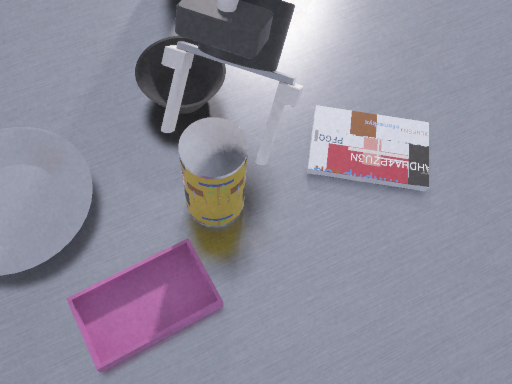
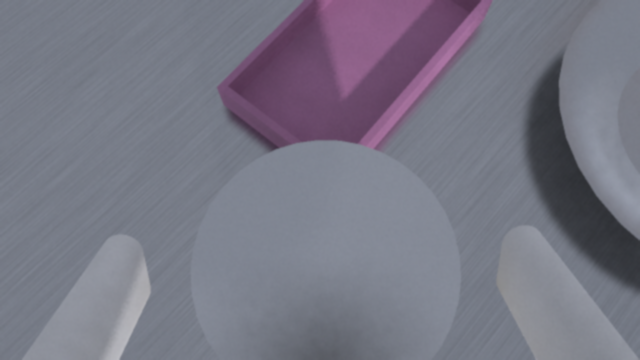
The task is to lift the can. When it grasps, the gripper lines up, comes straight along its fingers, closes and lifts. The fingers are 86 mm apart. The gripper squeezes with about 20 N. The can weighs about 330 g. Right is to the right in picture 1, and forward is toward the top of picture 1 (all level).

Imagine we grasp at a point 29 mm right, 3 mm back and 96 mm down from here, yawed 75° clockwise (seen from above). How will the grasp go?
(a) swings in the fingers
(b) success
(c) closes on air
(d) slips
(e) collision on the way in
d
